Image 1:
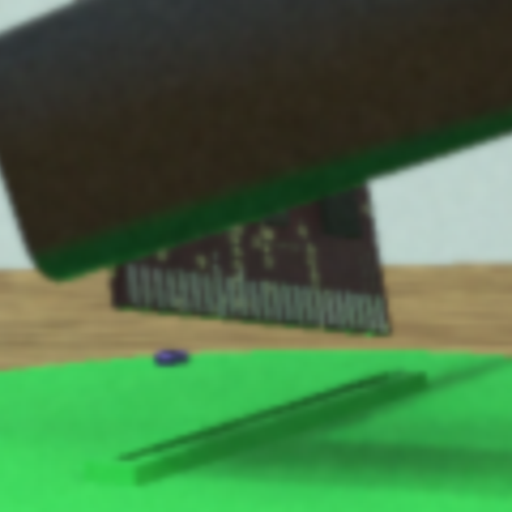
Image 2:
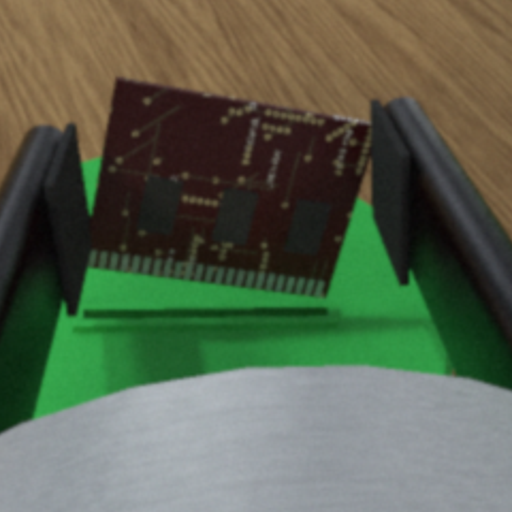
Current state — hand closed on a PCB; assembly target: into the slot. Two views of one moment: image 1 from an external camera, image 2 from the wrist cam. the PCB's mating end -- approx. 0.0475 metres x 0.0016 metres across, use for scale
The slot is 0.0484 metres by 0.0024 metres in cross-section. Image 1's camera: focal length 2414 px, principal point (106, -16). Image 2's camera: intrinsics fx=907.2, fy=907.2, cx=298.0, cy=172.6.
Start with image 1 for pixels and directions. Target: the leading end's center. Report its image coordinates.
(263, 323)
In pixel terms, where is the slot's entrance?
(268, 412)
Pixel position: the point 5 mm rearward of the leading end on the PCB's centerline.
(256, 274)
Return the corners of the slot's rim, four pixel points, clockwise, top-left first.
(109, 458), (385, 371), (404, 373), (130, 461)
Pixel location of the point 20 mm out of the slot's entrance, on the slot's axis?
(258, 211)
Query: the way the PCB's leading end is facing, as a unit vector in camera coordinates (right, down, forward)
[0.12, 0.95, -0.30]
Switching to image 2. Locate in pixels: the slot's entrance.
(207, 312)
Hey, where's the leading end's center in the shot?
(207, 281)
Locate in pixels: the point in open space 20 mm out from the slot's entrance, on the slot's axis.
(208, 240)
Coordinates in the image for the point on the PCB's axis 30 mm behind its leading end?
(242, 141)
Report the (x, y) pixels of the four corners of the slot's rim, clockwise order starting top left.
(83, 309), (327, 306), (329, 316), (82, 319)
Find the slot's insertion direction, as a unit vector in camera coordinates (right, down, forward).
[-0.07, 0.77, 0.64]
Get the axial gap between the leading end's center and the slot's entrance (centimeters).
0.9 cm
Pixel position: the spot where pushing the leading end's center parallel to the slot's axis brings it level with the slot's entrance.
(207, 312)
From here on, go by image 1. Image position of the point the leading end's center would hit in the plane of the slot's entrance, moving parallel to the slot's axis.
(267, 412)
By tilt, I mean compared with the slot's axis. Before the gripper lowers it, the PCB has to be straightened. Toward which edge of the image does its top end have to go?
Right
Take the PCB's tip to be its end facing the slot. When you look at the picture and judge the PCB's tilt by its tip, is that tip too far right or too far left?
The tip is too far right.
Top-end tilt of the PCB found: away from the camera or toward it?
The top end is tilted 17° away from the camera.
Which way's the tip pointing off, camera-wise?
Toward the camera.
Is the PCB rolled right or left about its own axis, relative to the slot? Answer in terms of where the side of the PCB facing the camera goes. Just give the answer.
Right
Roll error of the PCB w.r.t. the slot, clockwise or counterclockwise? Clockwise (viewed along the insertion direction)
Counterclockwise
